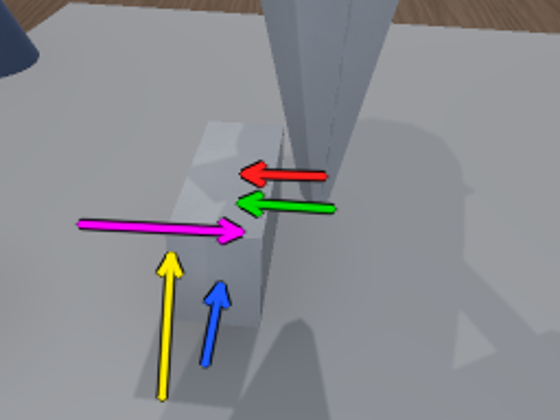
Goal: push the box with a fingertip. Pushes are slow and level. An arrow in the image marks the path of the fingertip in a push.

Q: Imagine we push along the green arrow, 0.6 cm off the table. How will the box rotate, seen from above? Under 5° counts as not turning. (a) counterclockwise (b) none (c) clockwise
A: a
